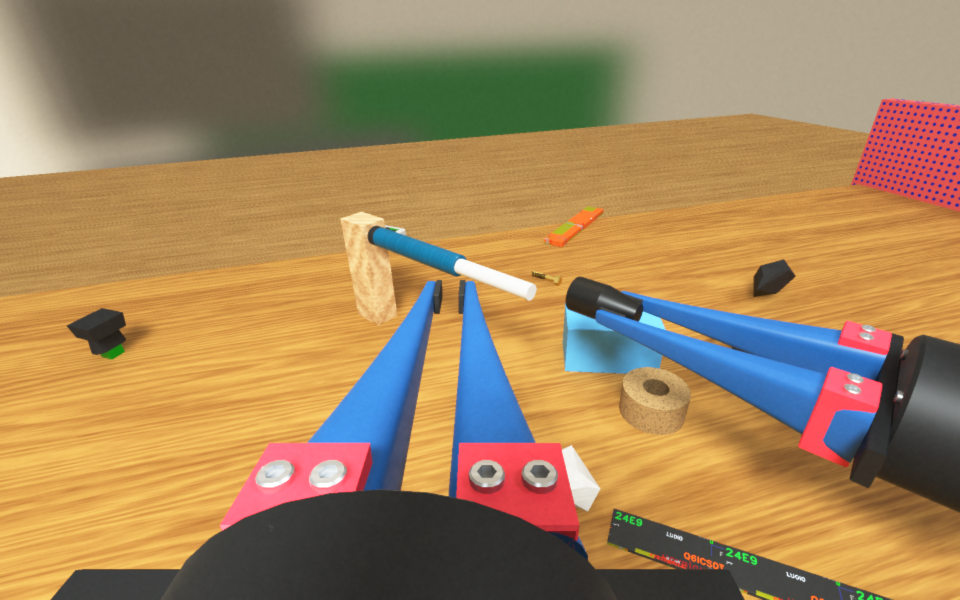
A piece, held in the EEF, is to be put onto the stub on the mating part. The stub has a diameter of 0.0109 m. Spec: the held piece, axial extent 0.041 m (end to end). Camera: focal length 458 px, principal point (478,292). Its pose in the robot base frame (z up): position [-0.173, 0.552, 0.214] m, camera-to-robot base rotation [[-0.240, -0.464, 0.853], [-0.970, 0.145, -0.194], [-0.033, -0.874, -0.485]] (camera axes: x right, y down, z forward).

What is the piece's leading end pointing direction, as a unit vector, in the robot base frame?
[0.83, 0.55, -0.02]
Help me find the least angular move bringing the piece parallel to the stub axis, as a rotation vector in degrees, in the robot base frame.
[0, -1, 1]
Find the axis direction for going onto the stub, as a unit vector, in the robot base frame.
[0.82, 0.57, 0.00]
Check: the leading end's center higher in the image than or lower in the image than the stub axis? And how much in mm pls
9 mm higher
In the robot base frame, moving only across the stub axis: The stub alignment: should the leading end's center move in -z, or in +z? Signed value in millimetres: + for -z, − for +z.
4
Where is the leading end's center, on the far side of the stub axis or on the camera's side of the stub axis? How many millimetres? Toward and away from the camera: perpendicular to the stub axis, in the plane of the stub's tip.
5 mm to the far side
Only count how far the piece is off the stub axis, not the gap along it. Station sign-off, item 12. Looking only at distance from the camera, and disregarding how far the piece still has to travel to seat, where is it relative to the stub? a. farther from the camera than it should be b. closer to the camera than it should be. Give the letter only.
a
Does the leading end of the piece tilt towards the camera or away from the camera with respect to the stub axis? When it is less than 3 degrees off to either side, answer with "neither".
neither
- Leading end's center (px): (575,293)
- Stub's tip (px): (531,292)
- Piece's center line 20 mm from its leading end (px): (604,303)
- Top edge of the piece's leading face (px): (581,276)
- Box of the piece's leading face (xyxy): [565, 276, 584, 310]
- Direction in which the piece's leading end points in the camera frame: [-0.74, -0.29, 0.61]
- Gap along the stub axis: 26 mm
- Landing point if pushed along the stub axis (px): (539,281)
